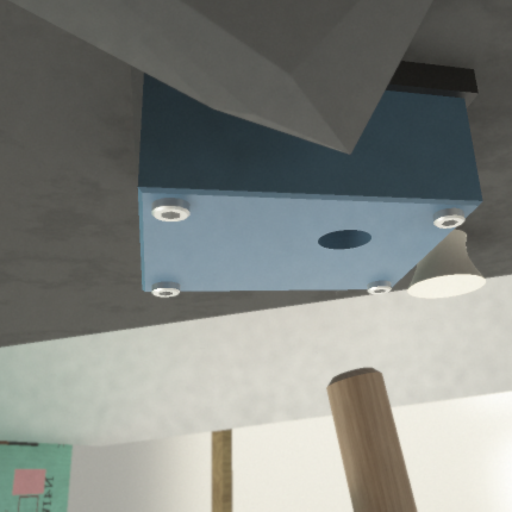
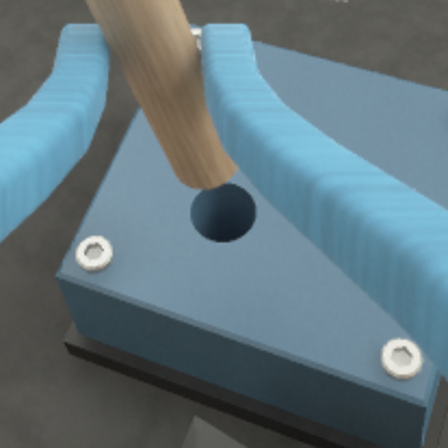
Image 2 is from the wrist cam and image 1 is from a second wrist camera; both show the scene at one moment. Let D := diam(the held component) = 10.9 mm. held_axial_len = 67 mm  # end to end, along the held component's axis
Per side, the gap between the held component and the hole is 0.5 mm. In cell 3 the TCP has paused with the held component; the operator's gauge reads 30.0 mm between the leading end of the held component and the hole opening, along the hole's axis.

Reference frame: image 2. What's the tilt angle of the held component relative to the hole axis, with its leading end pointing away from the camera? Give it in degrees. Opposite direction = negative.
-1
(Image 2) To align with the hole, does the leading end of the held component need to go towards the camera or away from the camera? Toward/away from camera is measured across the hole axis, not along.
away
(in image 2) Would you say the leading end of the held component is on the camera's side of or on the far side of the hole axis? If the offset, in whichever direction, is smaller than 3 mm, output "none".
camera's side
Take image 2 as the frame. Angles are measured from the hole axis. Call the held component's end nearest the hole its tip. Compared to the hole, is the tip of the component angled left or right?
Right.
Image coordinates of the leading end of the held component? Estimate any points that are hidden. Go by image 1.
[352, 373]
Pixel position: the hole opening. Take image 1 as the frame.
[344, 239]
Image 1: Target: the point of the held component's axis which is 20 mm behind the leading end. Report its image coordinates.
[379, 484]
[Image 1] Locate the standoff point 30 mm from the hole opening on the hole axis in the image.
[356, 379]
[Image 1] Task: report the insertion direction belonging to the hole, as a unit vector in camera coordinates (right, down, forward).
[-0.11, -0.91, 0.39]
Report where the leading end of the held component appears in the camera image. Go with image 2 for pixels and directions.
[208, 163]
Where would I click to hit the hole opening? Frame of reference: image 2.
[223, 212]
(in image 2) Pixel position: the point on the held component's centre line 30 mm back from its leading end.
[156, 50]
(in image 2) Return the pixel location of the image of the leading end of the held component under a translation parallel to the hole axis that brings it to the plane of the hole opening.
[223, 252]
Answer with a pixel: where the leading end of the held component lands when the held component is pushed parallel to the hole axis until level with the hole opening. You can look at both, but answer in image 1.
[340, 227]
